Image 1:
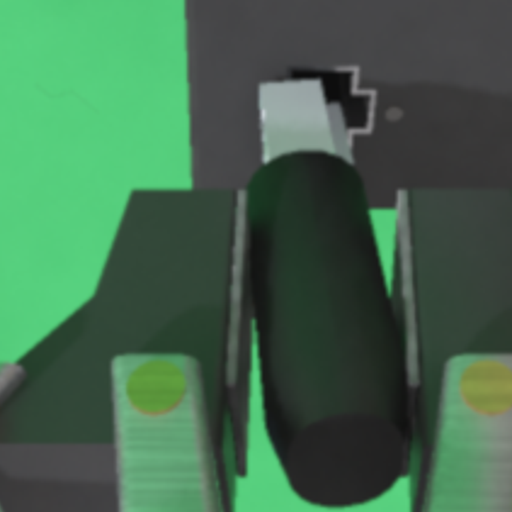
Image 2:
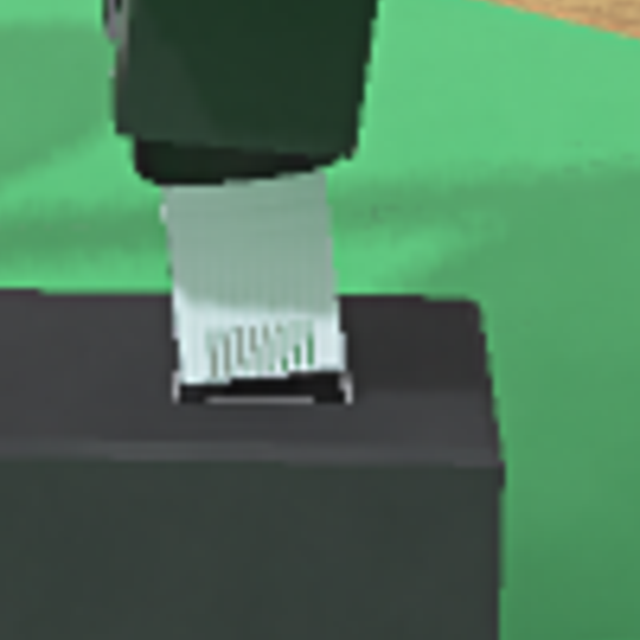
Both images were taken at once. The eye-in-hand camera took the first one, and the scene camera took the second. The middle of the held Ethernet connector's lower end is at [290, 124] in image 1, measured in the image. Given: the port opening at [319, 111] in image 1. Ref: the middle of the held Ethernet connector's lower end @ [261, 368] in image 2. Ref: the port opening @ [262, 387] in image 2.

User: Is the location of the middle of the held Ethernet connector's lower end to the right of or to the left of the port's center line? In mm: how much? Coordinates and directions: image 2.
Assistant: 0.1 mm left
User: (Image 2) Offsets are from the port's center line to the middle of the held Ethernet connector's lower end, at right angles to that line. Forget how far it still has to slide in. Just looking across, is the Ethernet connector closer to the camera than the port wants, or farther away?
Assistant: closer
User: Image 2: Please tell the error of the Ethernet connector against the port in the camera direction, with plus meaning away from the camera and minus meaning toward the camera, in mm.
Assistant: -3.4 mm
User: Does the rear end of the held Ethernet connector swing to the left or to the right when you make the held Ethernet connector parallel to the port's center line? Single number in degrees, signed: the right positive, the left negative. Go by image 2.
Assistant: 7
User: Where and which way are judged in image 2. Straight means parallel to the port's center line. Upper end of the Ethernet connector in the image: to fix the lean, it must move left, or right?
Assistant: right
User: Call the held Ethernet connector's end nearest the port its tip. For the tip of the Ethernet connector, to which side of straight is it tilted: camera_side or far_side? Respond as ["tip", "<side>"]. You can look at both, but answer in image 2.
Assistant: ["tip", "camera_side"]
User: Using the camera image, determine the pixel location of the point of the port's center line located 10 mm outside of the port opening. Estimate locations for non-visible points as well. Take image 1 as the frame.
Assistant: [324, 171]
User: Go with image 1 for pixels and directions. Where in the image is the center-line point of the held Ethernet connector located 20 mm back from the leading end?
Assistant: [309, 239]
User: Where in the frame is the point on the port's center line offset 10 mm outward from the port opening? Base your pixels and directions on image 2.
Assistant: [264, 256]
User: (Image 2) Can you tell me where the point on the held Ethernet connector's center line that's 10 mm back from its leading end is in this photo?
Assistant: [248, 234]
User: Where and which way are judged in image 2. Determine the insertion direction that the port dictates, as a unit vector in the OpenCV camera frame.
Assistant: [0.00, 0.96, 0.28]
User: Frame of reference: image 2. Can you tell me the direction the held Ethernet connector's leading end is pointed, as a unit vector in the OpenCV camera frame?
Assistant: [0.11, 0.97, 0.22]
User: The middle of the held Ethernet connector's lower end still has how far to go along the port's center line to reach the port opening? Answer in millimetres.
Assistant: 2.4 mm
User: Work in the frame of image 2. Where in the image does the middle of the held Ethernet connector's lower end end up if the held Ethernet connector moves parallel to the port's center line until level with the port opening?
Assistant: [261, 400]
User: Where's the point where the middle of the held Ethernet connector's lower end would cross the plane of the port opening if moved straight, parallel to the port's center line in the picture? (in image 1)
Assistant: [290, 110]
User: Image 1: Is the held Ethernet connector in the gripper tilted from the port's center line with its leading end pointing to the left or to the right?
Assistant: Left
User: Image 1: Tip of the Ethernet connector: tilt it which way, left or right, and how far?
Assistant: 4° to the right
